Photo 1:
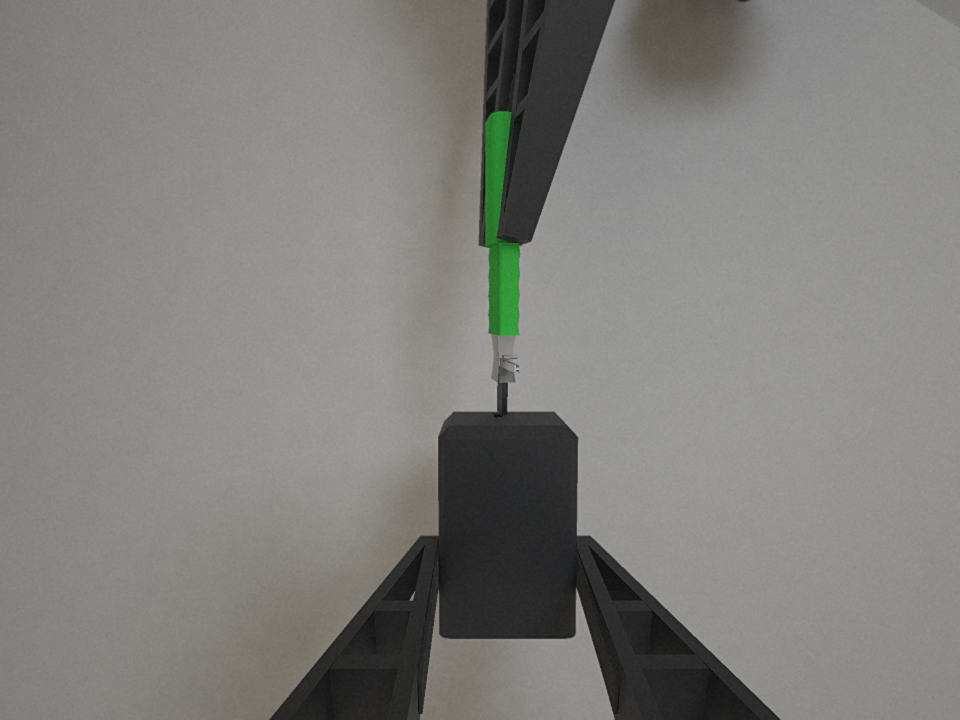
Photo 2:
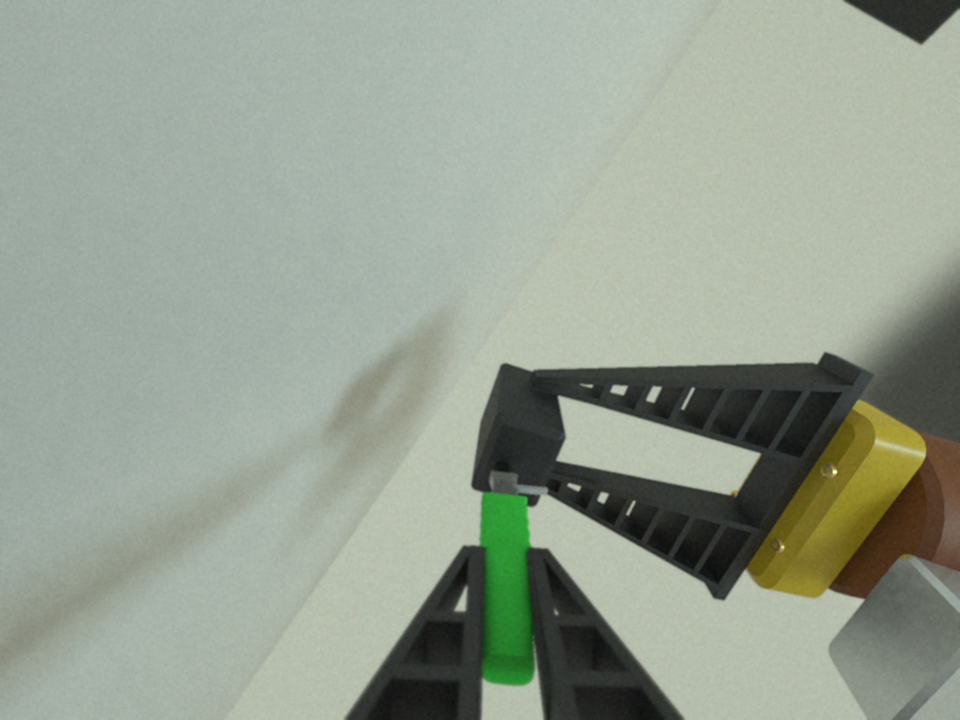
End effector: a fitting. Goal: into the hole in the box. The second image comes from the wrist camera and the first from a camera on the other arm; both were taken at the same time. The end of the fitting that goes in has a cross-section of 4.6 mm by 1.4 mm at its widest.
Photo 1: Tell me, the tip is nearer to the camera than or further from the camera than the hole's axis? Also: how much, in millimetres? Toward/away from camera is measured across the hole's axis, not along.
Further, 0.9 mm
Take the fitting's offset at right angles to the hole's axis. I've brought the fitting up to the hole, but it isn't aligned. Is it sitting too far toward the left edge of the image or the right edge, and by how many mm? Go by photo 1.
The right edge, 1.1 mm
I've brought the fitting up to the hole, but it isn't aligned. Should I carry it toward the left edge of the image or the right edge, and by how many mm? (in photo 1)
The left edge, 1.1 mm
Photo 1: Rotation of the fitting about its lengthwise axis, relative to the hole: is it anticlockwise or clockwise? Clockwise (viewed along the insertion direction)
Anticlockwise
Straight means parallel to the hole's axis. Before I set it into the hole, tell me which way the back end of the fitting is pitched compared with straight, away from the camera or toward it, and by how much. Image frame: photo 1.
Toward the camera by 2°
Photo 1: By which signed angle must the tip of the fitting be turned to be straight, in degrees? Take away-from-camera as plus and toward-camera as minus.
-2°
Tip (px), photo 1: [502, 413]
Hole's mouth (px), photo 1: [497, 415]
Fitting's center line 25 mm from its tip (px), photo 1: [503, 300]
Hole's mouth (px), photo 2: [504, 466]
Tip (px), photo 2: [502, 463]
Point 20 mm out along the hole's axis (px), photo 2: [502, 510]
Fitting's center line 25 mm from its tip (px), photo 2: [504, 521]
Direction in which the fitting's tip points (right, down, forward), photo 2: [0.03, -0.36, 0.93]
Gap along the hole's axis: 0.2 mm
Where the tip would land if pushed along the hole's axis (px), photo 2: [502, 462]
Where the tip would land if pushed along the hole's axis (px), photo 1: [502, 414]
